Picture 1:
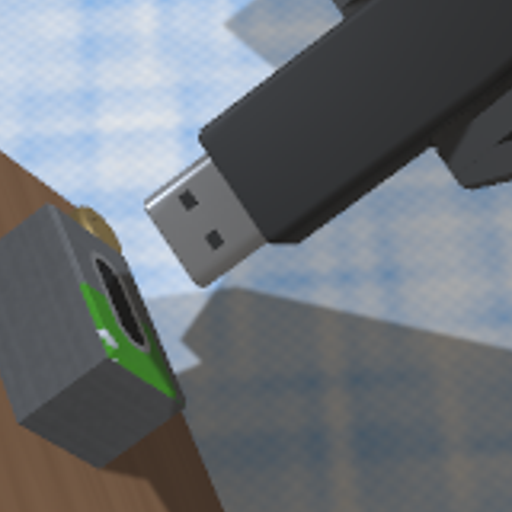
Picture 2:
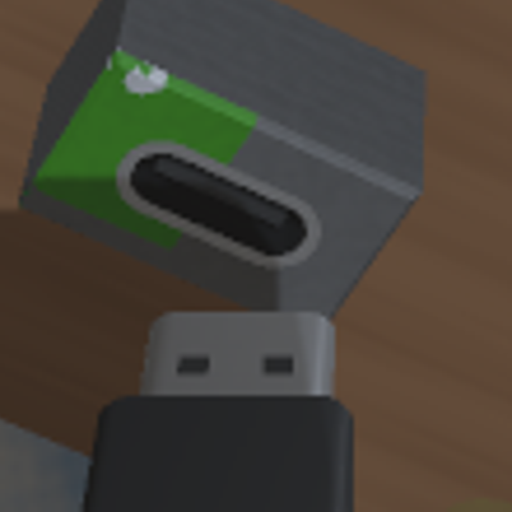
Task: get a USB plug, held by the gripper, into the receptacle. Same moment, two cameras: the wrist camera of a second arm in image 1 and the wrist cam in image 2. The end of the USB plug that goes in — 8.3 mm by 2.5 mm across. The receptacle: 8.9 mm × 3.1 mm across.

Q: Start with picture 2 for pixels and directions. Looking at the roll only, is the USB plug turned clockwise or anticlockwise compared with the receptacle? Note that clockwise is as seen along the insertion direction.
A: anticlockwise
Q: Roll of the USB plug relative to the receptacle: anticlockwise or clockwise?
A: anticlockwise
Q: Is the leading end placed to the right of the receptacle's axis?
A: yes
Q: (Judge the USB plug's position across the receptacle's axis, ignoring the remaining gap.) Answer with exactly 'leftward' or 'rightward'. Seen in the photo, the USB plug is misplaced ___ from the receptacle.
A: rightward
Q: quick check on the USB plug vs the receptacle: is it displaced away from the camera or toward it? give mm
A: away from the camera, 2.1 mm
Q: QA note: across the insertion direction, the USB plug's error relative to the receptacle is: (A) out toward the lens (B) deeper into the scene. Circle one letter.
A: B
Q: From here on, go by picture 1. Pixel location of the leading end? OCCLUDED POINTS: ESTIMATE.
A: (172, 245)
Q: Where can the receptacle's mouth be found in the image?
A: (119, 301)
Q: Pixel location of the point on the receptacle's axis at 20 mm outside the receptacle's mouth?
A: (328, 145)
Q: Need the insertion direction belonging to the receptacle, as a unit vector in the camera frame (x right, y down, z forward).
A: [-0.79, 0.56, 0.26]
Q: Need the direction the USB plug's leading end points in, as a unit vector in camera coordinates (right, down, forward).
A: [-0.79, 0.56, 0.26]
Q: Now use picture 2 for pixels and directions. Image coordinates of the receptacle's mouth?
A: (219, 204)
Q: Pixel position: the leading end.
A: (243, 330)
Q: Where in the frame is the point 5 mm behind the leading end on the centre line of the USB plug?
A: (233, 418)
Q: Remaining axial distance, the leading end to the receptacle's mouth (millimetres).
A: 5.3 mm
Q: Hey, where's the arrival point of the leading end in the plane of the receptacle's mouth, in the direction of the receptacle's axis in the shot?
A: (253, 244)
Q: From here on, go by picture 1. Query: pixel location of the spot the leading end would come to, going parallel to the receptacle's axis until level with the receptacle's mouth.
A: (119, 285)
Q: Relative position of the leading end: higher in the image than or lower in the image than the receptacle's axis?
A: higher
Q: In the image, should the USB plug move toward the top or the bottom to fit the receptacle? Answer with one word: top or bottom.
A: bottom
